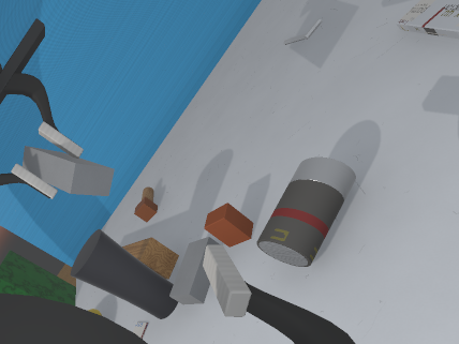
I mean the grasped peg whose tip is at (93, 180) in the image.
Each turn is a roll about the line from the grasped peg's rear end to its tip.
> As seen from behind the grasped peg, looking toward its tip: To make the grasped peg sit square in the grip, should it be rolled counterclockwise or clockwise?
Counterclockwise

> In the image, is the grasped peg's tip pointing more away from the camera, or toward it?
Toward

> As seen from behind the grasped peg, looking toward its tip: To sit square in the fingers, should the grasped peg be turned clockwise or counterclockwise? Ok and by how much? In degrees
28° counterclockwise
